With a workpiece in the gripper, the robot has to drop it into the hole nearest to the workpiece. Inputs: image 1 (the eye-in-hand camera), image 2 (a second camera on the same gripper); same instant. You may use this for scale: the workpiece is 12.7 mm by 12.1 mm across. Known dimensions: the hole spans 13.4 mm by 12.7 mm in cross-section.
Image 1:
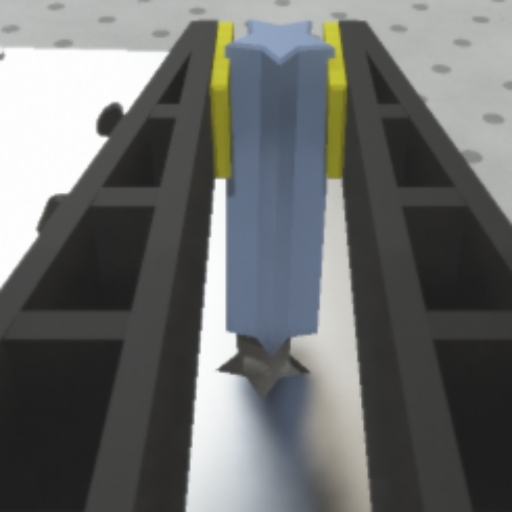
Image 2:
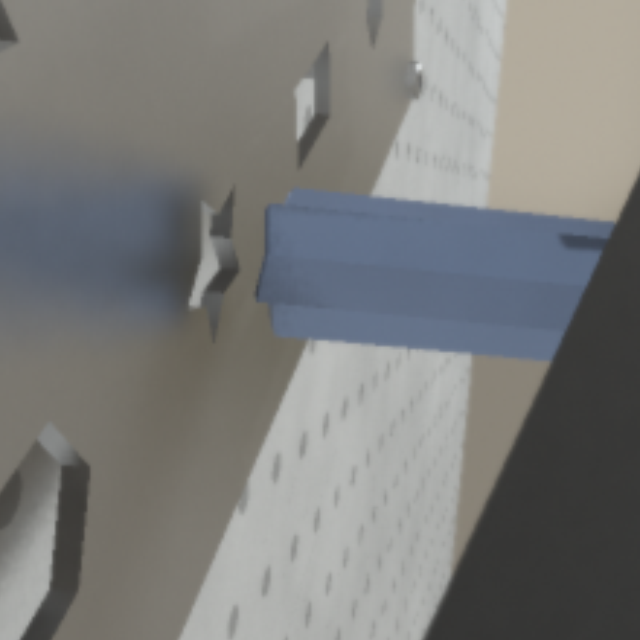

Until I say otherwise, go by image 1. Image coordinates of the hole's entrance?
x=263, y=359

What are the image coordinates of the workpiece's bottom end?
x=271, y=324

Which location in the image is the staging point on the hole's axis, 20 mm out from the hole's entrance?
x=265, y=246

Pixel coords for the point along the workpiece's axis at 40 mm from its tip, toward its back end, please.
x=279, y=72

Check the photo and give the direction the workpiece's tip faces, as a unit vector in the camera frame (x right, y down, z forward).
[-0.03, 0.88, 0.47]

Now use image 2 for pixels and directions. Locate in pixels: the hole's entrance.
x=216, y=262

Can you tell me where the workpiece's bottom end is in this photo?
x=274, y=258

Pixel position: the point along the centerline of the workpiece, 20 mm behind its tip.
x=517, y=282

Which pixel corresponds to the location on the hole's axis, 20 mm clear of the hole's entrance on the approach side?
x=471, y=287

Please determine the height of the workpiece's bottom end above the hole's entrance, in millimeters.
4 mm

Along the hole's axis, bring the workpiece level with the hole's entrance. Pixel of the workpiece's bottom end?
x=229, y=254

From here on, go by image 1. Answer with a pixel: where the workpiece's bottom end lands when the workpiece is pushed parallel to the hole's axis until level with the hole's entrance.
x=271, y=342

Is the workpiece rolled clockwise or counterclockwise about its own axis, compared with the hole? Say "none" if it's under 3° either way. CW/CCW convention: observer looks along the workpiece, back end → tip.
none

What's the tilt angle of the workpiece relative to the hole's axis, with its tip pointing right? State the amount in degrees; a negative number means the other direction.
0

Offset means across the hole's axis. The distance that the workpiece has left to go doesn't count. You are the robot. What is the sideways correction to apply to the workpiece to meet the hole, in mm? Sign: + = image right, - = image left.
-1 mm

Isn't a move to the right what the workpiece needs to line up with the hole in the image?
No

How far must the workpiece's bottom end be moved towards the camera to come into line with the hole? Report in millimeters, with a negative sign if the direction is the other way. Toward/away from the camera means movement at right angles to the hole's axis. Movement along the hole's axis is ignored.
3

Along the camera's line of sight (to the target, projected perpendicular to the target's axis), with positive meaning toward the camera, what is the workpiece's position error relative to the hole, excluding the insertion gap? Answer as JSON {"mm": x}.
{"mm": -3}
